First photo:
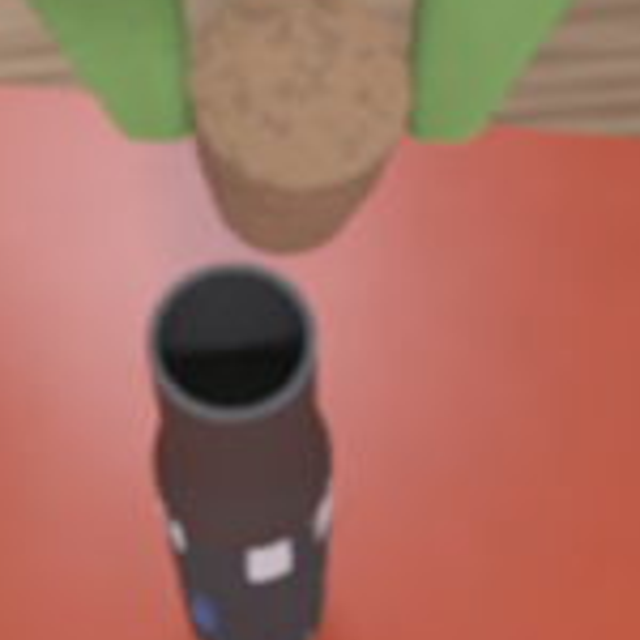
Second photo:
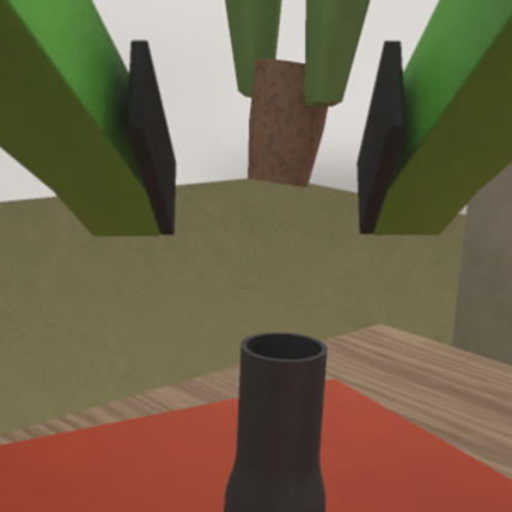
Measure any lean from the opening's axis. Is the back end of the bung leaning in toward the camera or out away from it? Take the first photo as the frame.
toward
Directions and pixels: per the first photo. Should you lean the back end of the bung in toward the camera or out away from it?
away
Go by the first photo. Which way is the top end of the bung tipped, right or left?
It's tipped right.
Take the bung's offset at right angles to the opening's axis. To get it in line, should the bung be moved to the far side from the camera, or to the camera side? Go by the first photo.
To the far side from the camera, 1.1 mm.
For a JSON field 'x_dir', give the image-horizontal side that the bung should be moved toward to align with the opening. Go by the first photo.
left
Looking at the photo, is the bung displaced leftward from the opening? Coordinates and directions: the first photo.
No
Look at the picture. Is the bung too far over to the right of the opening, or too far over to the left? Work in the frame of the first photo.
right
